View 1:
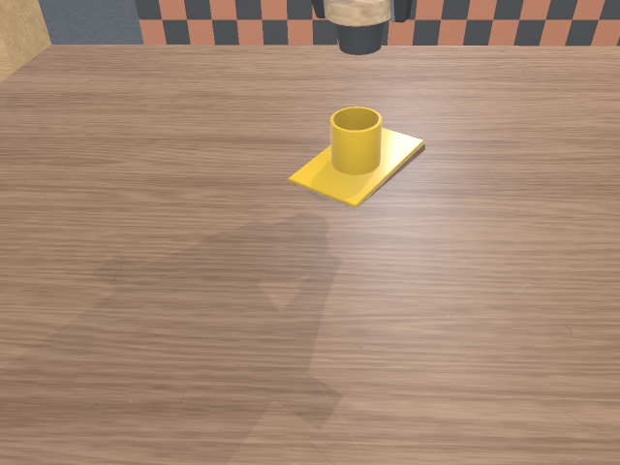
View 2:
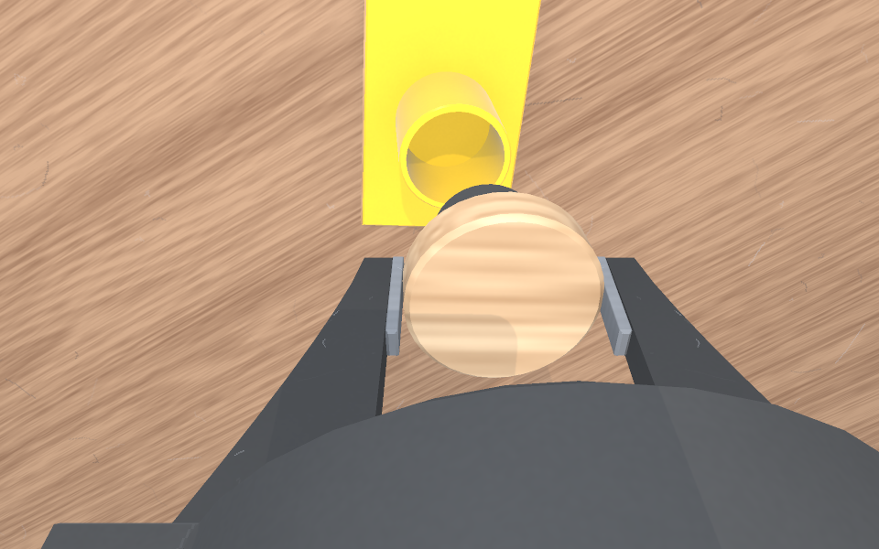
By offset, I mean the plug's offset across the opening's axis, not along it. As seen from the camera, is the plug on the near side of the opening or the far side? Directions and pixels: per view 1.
far

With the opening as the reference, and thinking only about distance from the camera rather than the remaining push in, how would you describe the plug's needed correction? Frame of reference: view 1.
Closer to the camera

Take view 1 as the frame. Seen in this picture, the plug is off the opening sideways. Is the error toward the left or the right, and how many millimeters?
Toward the right, 2.1 mm
